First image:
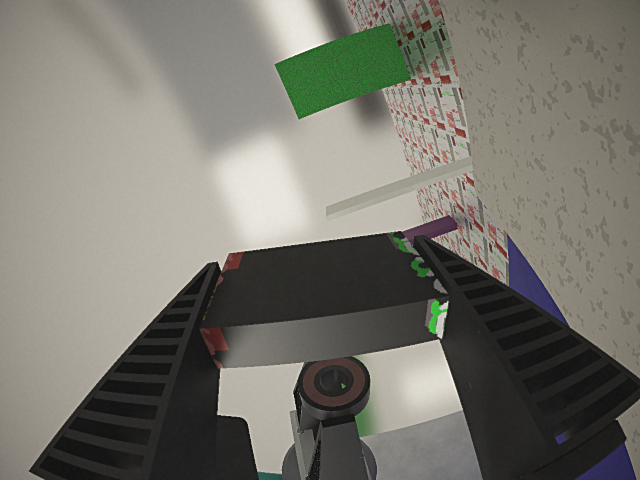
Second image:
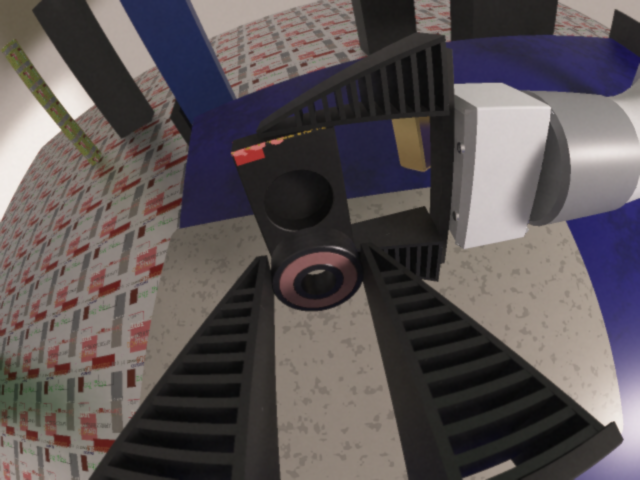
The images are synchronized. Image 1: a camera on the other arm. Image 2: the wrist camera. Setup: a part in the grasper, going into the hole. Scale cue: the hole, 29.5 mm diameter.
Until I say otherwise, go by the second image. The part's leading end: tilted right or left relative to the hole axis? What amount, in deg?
Right, 3°

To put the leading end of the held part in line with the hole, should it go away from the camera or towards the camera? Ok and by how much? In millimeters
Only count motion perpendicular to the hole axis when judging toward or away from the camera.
Towards, 2.0 mm

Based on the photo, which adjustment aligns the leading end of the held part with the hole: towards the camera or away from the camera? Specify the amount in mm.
Towards, 2.0 mm
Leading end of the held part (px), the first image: (333, 380)
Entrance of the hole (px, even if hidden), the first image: (318, 314)
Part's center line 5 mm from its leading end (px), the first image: (334, 387)
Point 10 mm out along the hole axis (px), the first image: (321, 336)
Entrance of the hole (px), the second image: (299, 202)
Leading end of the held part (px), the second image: (314, 262)
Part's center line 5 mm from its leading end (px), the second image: (316, 272)
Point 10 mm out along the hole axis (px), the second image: (302, 215)
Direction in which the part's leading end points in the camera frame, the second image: [-0.15, -0.61, 0.78]
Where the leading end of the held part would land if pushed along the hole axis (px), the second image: (299, 206)
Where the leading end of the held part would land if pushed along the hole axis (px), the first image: (324, 313)

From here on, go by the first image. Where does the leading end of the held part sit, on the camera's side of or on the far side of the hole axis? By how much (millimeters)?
Far side, 0.4 mm

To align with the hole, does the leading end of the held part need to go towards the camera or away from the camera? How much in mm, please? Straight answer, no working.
Towards, 0.4 mm
